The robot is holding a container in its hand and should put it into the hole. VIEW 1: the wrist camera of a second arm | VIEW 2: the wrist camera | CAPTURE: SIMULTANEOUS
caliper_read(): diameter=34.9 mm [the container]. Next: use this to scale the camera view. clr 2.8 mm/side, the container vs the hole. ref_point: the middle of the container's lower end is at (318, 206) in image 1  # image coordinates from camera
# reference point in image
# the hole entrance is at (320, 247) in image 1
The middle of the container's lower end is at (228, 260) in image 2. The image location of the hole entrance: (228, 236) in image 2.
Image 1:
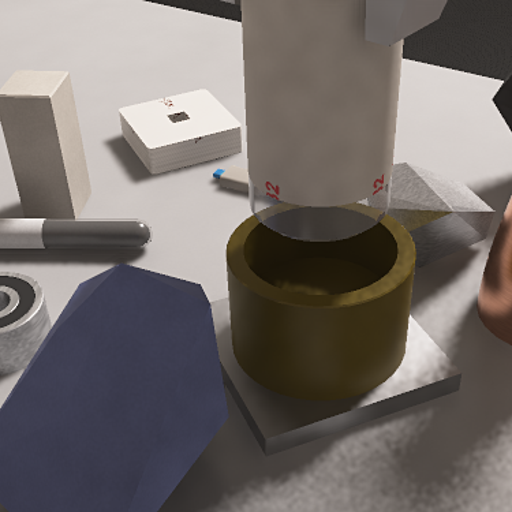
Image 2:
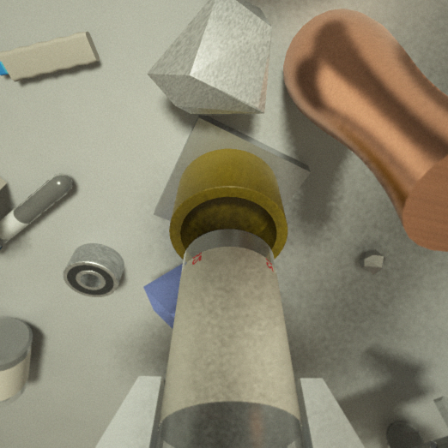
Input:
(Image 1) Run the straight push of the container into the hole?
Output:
Yes. It's lined up and straight, so guide it straight in.

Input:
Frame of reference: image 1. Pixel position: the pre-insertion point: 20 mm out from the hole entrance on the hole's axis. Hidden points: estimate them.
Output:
(321, 181)

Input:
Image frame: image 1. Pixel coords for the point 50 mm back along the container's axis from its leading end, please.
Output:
(323, 7)

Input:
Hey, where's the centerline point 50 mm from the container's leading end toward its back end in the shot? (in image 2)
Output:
(229, 393)

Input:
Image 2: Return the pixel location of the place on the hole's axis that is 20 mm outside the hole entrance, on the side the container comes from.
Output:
(228, 271)

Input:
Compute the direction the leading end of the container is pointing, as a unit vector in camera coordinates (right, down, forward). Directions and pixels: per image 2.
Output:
[-0.01, -0.61, 0.79]

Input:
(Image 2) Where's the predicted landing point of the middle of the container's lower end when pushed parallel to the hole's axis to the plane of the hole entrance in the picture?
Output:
(228, 238)

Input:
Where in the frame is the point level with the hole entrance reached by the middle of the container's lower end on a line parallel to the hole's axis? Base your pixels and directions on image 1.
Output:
(318, 249)
